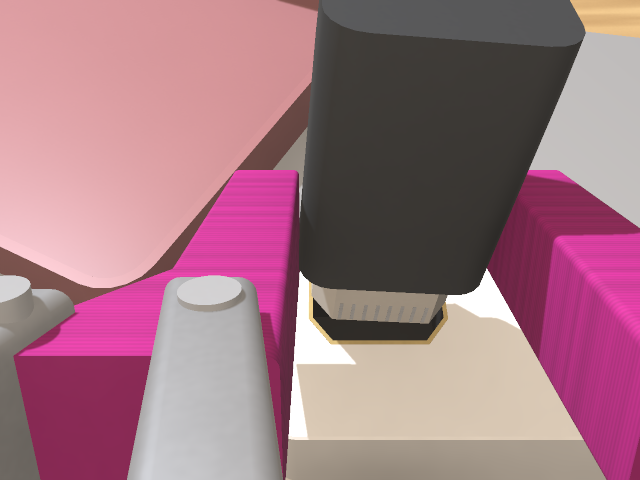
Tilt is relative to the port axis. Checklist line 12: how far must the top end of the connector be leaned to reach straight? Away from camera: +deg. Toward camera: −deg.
-3°

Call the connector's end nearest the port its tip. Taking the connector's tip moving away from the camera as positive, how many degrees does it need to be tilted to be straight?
3°

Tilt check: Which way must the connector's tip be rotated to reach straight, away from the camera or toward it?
The tip must be rotated 3° away from the camera.

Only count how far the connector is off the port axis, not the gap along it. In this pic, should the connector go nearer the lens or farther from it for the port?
Farther

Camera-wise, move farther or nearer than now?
Farther

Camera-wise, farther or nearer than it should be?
Nearer

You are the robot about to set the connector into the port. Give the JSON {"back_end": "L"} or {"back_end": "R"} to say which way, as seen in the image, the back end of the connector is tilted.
{"back_end": "R"}
